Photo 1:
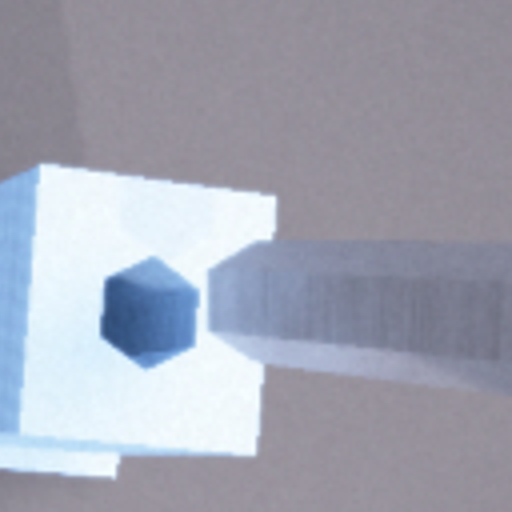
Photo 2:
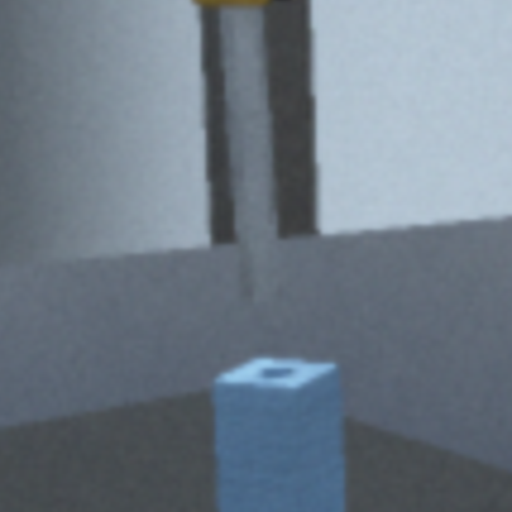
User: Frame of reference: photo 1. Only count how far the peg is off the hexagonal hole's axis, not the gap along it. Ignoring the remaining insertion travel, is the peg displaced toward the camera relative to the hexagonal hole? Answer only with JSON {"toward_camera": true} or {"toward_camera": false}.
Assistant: {"toward_camera": false}

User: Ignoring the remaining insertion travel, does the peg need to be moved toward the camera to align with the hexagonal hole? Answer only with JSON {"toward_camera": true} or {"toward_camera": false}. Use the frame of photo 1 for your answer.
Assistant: {"toward_camera": true}

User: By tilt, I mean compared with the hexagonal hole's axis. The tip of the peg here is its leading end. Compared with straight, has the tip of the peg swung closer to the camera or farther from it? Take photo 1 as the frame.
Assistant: closer

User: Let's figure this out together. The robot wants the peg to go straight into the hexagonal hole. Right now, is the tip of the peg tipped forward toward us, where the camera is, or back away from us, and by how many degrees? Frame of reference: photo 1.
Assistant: Forward toward us, 3 degrees.

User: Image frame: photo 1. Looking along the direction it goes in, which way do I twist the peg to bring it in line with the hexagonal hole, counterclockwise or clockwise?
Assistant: Twist it 5° clockwise.

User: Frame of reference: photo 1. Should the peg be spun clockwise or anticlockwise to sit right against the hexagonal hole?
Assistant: clockwise

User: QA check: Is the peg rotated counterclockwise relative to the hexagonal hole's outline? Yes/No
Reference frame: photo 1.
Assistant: Yes

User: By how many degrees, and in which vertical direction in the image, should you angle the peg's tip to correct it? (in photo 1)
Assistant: 6° down

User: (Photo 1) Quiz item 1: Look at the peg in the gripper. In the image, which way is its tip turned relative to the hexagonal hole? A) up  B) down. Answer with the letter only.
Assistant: A

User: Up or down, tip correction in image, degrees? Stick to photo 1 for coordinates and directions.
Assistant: Down 6°
